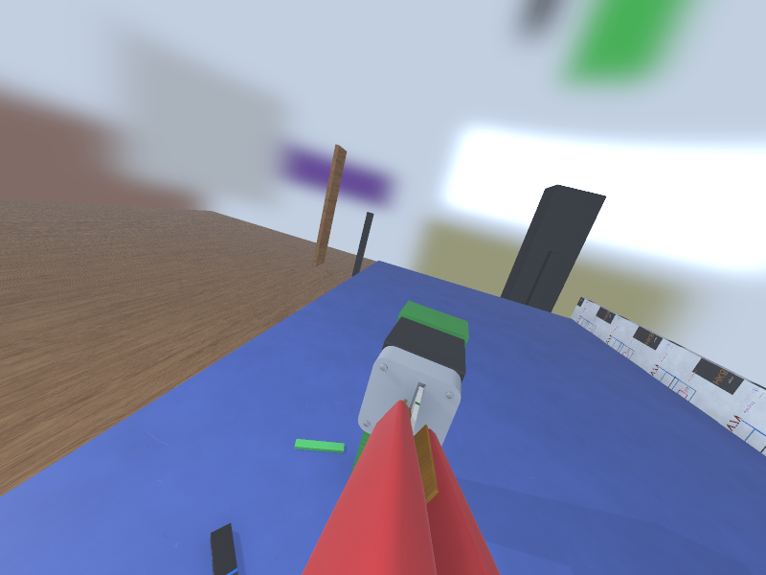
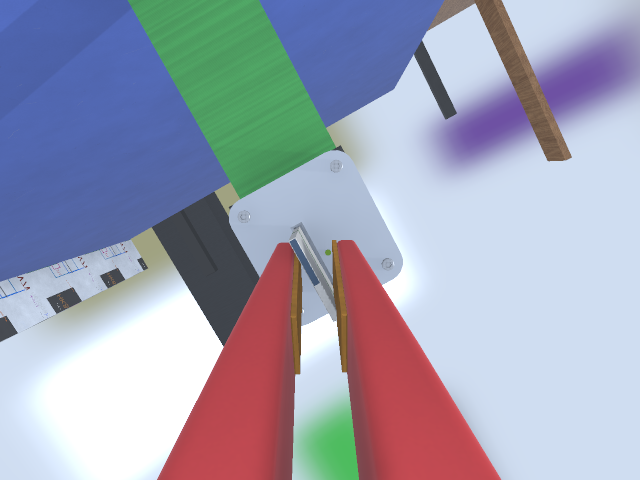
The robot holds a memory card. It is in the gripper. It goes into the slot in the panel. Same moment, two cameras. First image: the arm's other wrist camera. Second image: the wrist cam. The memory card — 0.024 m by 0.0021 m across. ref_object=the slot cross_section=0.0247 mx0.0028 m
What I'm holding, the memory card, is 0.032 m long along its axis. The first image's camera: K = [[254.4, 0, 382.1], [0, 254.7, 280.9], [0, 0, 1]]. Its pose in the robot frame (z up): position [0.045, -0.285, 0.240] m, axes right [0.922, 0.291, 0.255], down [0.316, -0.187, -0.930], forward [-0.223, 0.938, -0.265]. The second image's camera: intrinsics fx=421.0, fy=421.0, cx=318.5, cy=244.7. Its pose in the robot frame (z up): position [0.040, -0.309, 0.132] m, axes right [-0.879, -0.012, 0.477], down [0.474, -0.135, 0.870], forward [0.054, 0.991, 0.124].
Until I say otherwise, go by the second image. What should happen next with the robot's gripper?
It's lined up and straight, so push it straight in.

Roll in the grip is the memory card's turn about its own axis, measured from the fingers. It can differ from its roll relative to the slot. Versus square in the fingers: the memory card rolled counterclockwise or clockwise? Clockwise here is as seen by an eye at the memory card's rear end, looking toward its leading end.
Counterclockwise
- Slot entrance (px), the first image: (414,404)
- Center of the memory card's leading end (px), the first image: (415,405)
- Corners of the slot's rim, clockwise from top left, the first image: (419,383), (424,385), (410,425), (405,422)
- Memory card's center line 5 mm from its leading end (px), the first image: (413,412)
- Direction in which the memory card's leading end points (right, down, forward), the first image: [0.29, -0.19, 0.94]
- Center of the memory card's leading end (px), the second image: (314,259)
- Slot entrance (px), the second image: (315,259)
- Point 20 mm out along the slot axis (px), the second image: (315,271)
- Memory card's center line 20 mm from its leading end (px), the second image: (314,271)
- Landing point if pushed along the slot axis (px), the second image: (314,259)
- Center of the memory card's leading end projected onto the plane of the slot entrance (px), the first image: (415,405)
